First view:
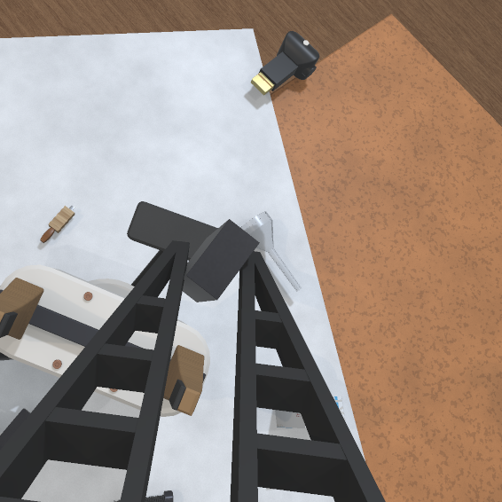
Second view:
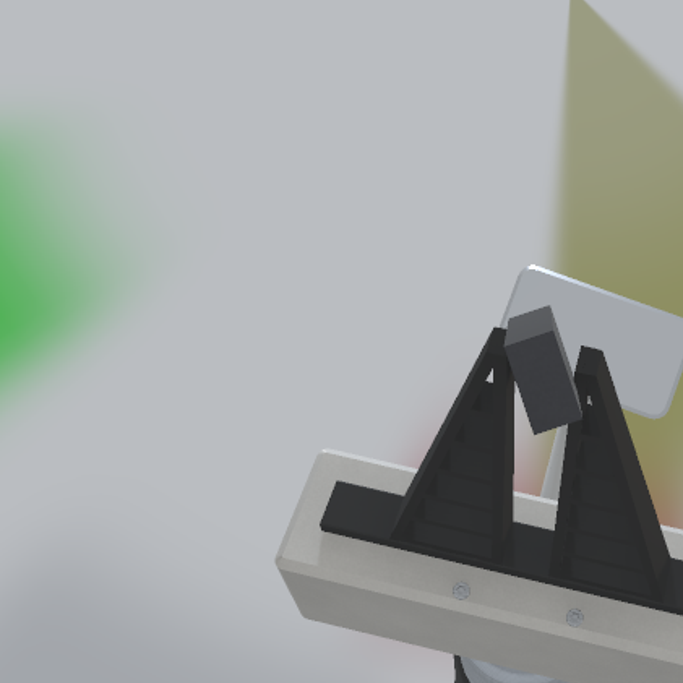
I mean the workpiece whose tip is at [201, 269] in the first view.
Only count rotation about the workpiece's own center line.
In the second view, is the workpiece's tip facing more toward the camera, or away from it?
Toward
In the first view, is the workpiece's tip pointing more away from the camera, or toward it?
Away
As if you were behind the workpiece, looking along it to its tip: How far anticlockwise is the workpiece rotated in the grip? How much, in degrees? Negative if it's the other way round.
-30
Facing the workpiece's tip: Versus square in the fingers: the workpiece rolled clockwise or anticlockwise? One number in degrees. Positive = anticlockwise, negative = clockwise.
30
